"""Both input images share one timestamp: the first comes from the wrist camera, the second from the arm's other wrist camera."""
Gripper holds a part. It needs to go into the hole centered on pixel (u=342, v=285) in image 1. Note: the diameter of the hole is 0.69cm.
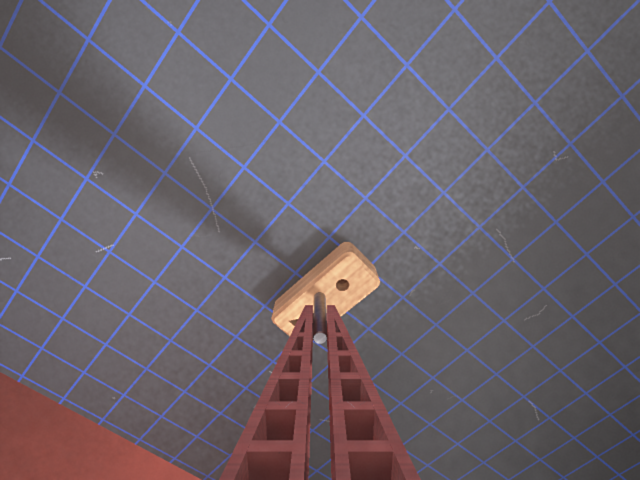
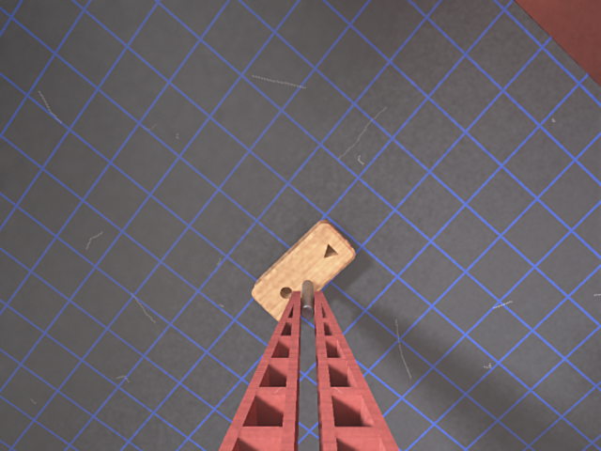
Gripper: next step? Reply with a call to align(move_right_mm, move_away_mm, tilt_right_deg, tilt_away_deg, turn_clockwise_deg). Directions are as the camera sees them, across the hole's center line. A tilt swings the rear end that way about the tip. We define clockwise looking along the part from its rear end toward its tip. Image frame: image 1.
align(11.8, -4.5, 0, 0, 0)
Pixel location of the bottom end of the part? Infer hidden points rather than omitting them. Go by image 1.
(319, 296)
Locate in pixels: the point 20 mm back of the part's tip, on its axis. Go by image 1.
(319, 319)
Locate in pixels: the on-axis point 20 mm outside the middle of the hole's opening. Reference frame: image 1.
(345, 306)
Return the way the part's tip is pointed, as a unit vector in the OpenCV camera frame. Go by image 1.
[-0.01, -0.35, 0.94]
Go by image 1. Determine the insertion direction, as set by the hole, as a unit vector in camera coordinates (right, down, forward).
[0.00, -0.36, 0.93]
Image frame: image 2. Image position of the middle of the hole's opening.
(286, 292)
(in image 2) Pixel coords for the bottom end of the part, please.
(307, 285)
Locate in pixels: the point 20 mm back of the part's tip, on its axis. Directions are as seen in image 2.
(307, 300)
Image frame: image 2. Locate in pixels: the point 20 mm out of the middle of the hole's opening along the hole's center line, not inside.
(283, 308)
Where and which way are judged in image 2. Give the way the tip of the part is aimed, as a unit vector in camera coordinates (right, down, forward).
[0.02, -0.17, 0.99]
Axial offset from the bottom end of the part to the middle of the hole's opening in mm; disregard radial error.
2 mm
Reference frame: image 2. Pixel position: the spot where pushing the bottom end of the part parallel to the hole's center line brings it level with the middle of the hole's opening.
(307, 283)
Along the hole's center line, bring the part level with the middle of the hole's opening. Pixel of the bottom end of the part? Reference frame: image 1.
(319, 294)
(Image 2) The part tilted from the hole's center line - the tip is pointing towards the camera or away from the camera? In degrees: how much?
1 deg towards
